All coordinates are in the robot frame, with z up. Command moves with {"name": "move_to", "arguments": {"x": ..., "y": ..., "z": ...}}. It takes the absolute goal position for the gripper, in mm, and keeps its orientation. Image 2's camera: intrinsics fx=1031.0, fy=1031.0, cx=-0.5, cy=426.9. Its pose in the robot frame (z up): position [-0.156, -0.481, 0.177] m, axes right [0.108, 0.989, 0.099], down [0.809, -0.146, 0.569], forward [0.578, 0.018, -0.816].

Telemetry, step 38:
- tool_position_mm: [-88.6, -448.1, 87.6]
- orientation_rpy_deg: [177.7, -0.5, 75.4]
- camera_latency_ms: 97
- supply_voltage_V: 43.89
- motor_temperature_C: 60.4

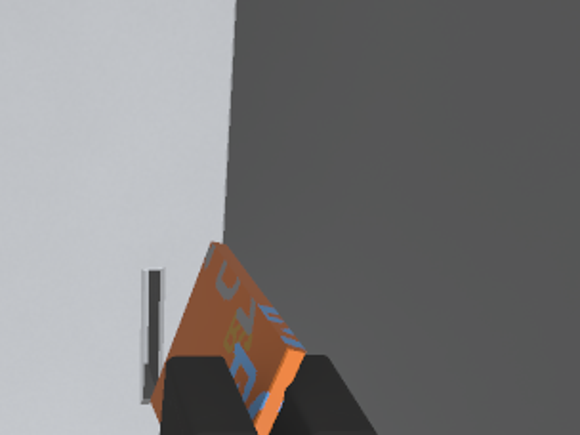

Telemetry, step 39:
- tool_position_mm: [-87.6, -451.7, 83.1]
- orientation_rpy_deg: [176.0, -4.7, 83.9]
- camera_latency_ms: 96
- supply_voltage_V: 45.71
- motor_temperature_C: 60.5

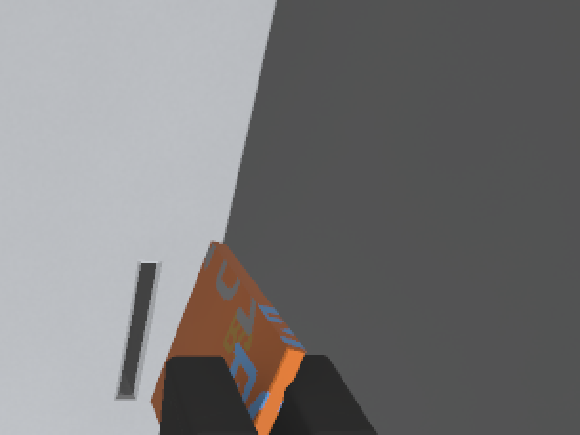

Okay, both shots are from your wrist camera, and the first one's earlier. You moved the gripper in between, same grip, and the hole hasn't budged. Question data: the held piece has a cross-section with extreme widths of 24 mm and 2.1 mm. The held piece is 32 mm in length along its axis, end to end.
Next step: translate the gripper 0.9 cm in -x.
{"name": "move_to", "arguments": {"x": -96.6, "y": -451.7, "z": 83.1}}
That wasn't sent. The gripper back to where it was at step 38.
{"name": "move_to", "arguments": {"x": -88.6, "y": -448.1, "z": 87.6}}
